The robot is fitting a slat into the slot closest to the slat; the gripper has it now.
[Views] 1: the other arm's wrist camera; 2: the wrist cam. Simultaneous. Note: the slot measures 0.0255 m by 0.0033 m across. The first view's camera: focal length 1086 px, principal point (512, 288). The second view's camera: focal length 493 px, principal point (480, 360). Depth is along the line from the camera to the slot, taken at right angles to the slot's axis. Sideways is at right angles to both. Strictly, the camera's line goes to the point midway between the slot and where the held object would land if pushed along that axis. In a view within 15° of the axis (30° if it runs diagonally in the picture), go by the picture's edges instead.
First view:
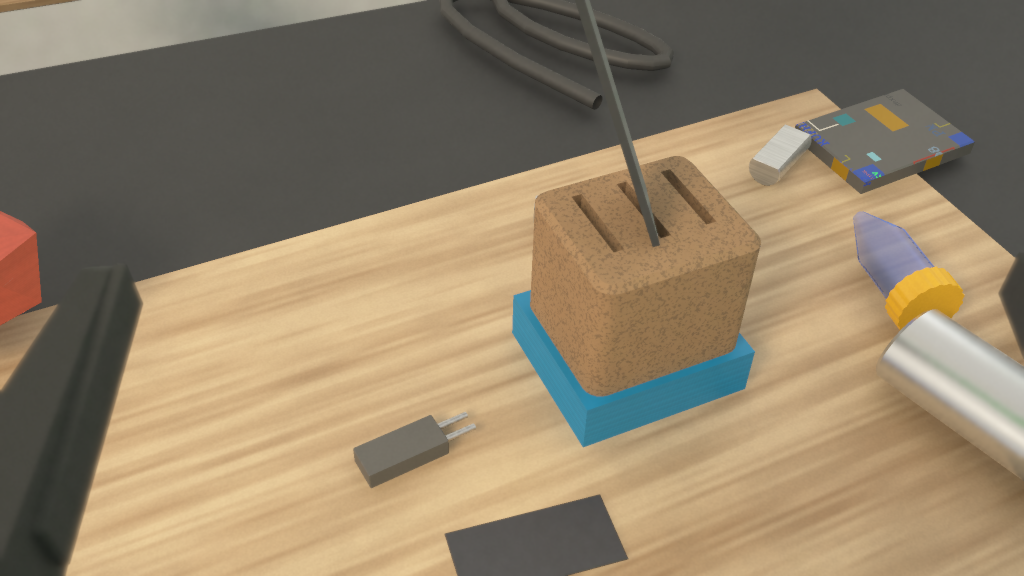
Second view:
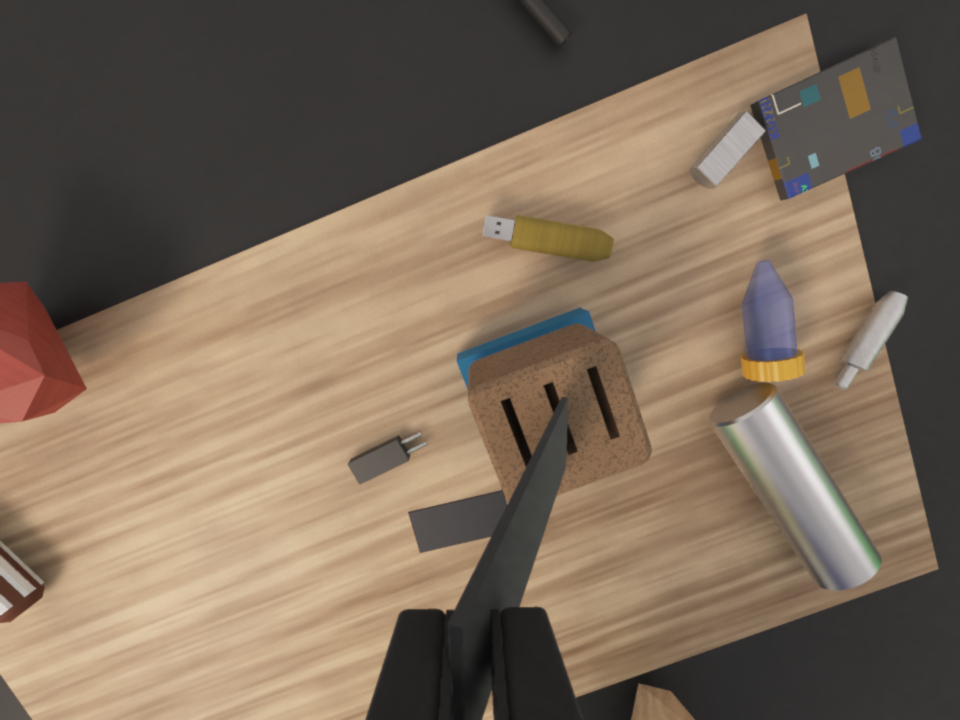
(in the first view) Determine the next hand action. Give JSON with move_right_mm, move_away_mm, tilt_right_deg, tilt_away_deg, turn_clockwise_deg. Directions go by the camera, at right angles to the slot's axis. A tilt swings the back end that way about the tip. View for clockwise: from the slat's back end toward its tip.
{"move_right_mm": -2.0, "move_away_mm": 3.9, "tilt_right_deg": 18, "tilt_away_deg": 8, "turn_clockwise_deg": -20}
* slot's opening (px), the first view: (643, 209)
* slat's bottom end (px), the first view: (649, 216)
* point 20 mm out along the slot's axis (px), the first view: (651, 152)
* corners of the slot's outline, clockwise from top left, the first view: (616, 184), (626, 181), (671, 235), (660, 238)
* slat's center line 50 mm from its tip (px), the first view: (606, 78)
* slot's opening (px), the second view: (560, 418)
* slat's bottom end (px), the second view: (563, 432)
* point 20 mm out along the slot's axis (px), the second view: (573, 440)
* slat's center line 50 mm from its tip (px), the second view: (531, 512)
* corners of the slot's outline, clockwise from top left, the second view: (543, 385), (552, 381), (578, 451), (568, 455)
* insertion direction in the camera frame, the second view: [-0.02, -0.19, 0.98]
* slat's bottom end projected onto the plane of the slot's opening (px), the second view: (563, 431)
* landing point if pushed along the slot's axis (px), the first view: (648, 218)
